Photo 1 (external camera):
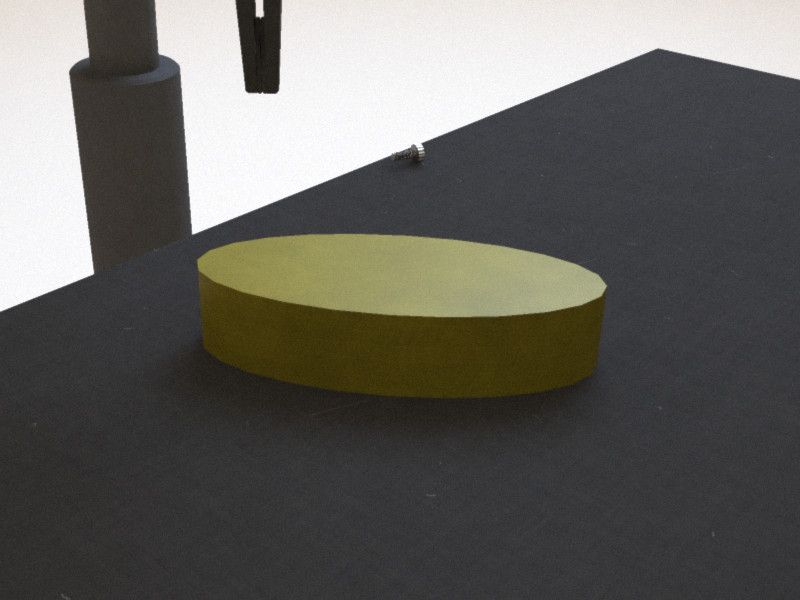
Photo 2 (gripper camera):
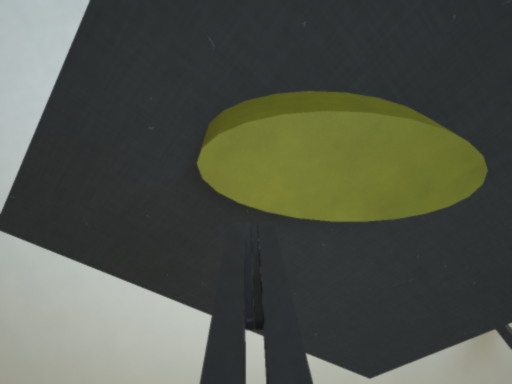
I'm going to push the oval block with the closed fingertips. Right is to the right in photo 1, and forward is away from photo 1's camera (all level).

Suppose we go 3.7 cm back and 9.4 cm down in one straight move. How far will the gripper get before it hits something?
About 8.8 cm
